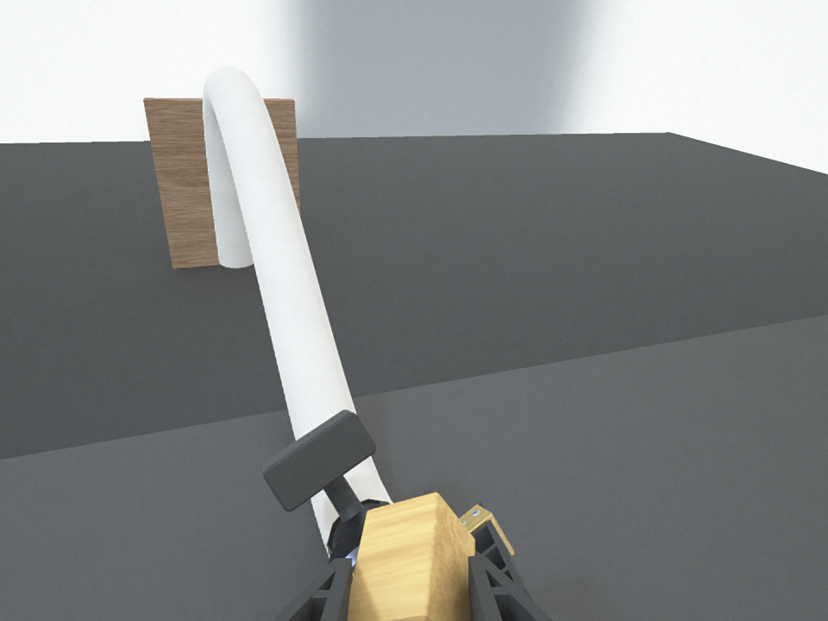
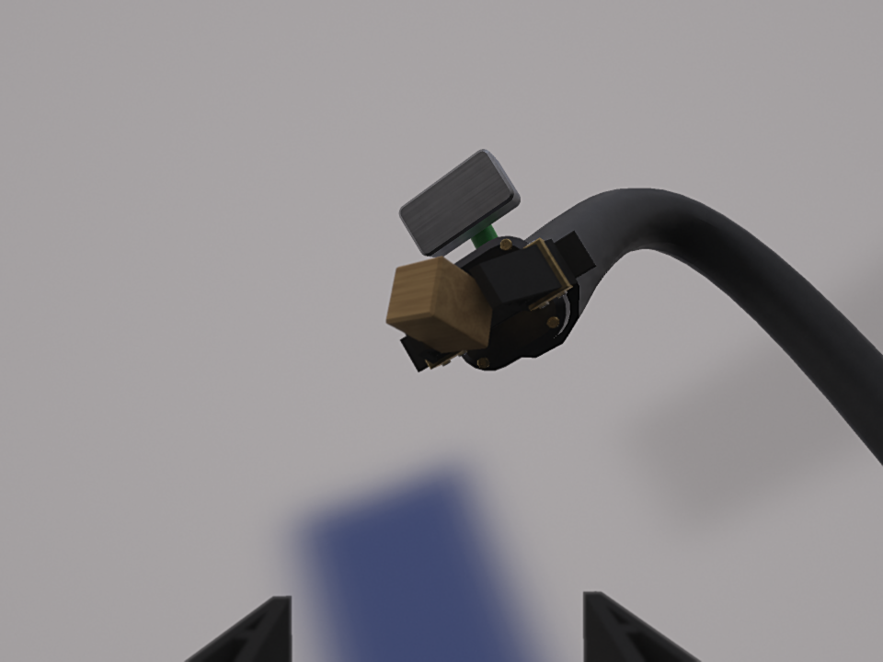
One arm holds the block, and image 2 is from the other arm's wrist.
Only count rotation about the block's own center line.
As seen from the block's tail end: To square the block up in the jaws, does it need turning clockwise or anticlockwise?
clockwise
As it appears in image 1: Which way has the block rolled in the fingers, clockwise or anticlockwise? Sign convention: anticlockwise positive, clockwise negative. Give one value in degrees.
30
